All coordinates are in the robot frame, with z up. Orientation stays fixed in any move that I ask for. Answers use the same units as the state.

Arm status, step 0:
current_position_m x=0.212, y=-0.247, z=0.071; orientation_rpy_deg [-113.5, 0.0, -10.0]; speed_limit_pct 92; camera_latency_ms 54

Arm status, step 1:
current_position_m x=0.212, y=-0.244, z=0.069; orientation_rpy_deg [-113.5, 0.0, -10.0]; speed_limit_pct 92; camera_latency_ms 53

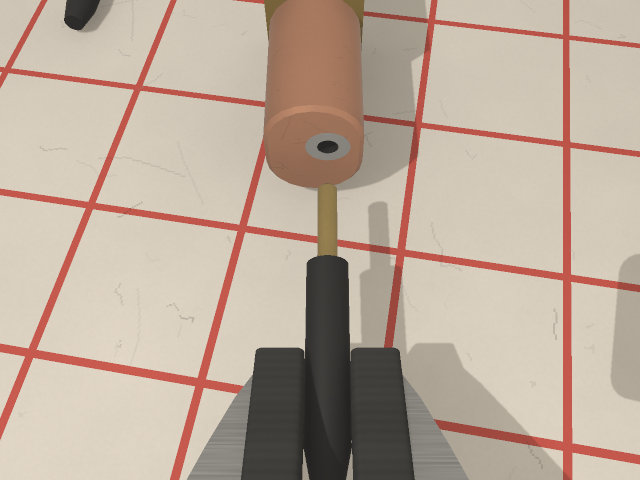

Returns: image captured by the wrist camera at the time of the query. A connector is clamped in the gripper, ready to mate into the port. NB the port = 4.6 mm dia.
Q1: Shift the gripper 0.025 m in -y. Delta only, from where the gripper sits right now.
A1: x=0.000, y=-0.025, z=0.000
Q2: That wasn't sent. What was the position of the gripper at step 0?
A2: x=0.212, y=-0.247, z=0.071
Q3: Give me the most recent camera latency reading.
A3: 53 ms
